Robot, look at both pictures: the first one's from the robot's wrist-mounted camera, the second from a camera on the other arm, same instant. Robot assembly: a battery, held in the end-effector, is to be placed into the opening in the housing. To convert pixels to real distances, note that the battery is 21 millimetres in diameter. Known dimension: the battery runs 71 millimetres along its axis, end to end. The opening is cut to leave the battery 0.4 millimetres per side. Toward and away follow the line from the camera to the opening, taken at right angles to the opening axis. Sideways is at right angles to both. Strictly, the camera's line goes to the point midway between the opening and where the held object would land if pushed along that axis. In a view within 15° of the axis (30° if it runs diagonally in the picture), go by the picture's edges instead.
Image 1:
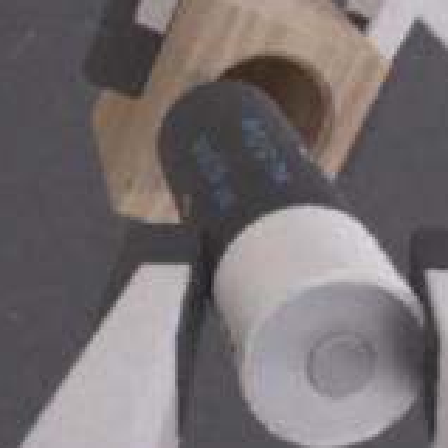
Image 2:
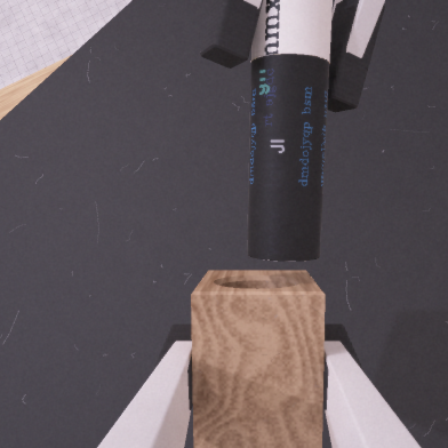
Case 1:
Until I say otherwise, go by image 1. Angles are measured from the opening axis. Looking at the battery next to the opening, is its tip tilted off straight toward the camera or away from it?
Its tip is tilted off away from the camera.
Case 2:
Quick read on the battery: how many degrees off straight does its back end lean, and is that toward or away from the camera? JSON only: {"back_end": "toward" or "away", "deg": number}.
{"back_end": "toward", "deg": 2.6}
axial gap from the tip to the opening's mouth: 6.7 mm
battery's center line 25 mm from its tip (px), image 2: (286, 167)
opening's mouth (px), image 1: (264, 120)
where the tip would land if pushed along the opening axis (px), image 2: (283, 279)
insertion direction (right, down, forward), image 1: [-0.23, -0.33, 0.92]
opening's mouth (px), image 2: (257, 281)
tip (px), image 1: (221, 141)
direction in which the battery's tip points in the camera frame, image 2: [-0.03, 0.98, 0.17]
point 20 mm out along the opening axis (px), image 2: (257, 209)
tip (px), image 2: (283, 256)
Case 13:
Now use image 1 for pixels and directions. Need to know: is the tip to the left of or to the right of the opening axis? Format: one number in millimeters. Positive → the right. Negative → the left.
-7.8
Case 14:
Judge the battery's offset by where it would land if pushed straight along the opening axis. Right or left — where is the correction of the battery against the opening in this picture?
Right
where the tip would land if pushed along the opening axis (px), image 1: (214, 126)
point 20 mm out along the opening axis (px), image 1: (293, 168)
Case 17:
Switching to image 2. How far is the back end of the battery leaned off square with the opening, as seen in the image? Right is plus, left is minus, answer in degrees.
1.5°
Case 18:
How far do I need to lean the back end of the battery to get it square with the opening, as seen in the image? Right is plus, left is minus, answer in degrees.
-1.5°
